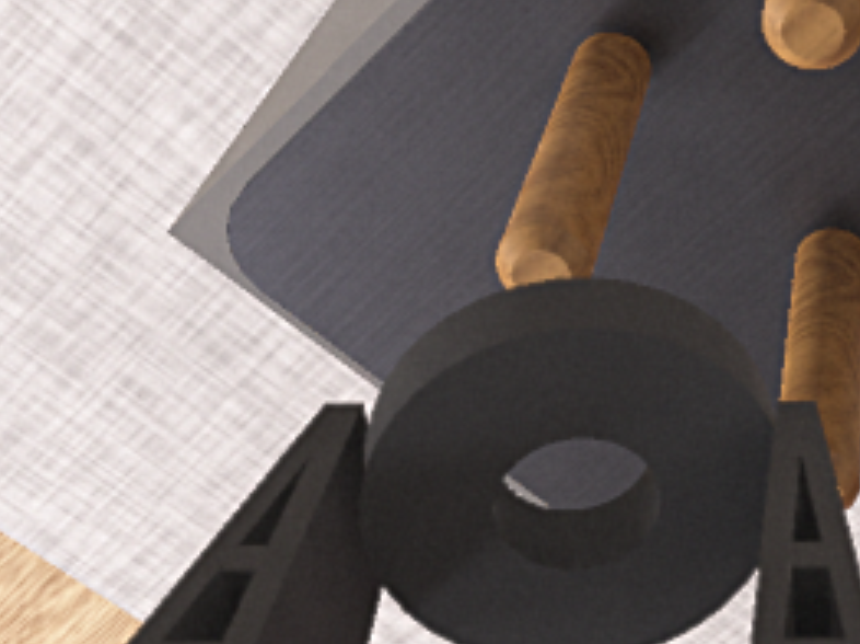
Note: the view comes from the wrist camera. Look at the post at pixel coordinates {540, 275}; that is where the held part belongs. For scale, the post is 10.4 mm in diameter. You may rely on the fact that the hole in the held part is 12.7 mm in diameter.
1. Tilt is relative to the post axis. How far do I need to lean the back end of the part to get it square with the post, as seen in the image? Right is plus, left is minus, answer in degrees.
-11°
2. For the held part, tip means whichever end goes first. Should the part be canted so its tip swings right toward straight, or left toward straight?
Right
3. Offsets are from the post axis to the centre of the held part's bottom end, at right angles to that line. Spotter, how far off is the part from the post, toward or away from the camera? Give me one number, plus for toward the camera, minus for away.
+15 mm
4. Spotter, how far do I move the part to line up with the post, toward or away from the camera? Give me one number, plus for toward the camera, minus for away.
-15 mm
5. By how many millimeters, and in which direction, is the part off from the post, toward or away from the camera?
15 mm toward the camera
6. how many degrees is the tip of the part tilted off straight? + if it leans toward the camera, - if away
-4°
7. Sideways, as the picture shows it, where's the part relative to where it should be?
Too far right
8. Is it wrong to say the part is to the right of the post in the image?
No
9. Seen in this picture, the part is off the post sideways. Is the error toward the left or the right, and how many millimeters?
Toward the right, 8 mm
